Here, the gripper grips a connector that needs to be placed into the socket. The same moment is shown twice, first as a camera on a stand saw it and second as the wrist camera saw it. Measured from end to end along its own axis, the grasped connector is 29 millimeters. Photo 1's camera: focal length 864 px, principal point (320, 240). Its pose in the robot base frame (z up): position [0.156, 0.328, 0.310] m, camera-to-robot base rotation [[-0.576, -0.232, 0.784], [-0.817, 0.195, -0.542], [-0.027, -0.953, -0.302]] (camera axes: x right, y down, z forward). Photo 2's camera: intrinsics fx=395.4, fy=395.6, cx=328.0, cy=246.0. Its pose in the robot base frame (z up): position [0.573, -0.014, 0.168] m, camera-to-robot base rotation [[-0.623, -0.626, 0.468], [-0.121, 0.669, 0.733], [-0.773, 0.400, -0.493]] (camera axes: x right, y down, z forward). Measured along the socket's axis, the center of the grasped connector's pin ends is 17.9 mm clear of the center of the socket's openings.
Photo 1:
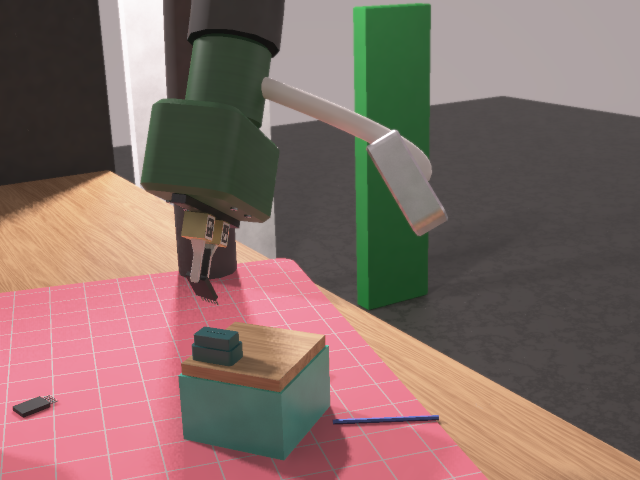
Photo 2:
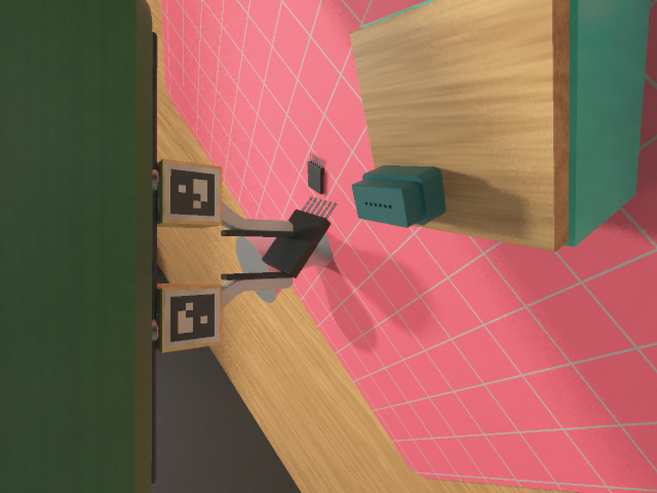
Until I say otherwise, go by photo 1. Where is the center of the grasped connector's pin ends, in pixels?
(210, 302)

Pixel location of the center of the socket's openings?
(216, 332)

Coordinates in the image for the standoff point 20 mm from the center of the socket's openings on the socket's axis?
(214, 305)

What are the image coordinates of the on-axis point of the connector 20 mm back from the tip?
(201, 284)

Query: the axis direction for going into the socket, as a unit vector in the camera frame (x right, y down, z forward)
[0.03, 0.95, 0.30]

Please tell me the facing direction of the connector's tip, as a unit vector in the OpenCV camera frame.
[0.23, 0.65, 0.73]

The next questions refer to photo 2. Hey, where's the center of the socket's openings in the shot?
(377, 205)

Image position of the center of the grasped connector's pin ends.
(323, 200)

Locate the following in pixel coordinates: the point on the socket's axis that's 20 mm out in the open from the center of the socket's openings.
(336, 225)

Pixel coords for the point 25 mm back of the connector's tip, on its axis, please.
(285, 258)

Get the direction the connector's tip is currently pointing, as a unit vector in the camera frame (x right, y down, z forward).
[0.53, -0.82, 0.22]

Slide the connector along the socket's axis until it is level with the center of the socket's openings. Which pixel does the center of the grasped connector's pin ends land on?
(360, 183)

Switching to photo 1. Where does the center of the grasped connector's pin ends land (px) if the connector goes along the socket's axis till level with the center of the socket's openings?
(212, 326)

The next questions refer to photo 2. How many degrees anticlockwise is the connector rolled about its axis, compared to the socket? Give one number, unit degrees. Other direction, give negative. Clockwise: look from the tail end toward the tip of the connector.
-8.8

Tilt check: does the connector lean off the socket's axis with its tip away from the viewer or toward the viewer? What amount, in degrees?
Toward, 12.3 degrees

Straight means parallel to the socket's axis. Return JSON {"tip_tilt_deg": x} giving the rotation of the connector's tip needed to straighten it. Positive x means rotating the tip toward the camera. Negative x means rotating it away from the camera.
{"tip_tilt_deg": -12.3}

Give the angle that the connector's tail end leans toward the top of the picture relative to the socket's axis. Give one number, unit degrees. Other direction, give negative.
-30.4

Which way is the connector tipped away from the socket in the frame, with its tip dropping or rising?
rising

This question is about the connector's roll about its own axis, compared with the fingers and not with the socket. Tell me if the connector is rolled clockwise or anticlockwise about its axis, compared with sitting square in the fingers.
Clockwise

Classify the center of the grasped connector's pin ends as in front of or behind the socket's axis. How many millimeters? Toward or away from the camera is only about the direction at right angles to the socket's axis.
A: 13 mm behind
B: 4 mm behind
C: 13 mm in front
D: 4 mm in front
B

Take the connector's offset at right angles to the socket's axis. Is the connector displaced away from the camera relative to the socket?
Yes

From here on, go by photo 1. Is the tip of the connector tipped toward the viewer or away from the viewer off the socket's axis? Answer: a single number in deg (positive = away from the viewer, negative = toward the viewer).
28.8

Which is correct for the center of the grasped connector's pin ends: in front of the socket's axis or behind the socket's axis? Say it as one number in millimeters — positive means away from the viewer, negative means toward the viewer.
11
